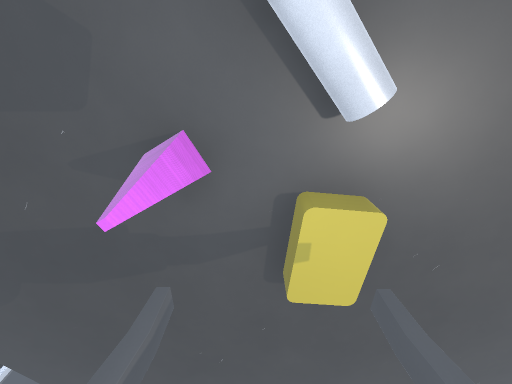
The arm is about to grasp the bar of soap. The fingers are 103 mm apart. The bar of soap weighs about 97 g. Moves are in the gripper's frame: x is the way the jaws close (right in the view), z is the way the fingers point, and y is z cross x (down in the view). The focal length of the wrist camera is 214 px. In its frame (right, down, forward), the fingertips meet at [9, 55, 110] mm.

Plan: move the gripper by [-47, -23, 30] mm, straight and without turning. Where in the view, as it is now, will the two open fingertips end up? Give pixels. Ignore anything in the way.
[105, 226] and [278, 228]

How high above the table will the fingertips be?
38 mm

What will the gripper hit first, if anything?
Nothing

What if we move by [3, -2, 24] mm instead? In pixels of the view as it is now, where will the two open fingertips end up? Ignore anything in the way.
[191, 261] and [359, 263]

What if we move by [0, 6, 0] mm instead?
[173, 305] and [370, 306]

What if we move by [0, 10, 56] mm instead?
[200, 244] and [333, 246]
